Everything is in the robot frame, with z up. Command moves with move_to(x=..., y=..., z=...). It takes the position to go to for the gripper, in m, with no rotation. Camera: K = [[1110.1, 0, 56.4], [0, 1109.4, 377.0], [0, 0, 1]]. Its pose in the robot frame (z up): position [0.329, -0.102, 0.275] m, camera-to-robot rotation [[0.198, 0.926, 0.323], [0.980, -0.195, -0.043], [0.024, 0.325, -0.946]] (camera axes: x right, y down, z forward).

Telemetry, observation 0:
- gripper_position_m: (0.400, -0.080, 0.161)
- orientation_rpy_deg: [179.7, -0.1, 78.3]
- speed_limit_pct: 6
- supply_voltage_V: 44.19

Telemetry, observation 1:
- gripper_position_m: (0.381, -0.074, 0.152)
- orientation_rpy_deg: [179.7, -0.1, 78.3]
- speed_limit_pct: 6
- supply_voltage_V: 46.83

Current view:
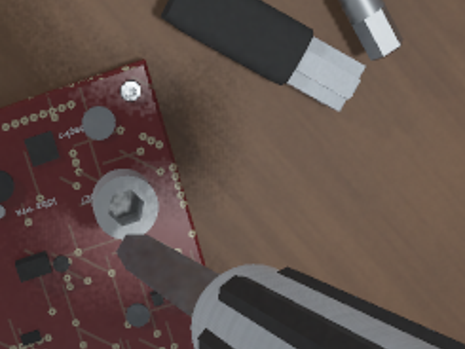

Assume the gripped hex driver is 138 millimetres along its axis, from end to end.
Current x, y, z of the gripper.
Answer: (0.381, -0.074, 0.152)
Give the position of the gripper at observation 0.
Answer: (0.400, -0.080, 0.161)
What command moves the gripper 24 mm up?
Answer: move_to(x=0.381, y=-0.074, z=0.176)
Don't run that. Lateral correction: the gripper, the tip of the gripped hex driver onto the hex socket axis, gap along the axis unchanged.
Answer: move_to(x=0.377, y=-0.073, z=0.152)
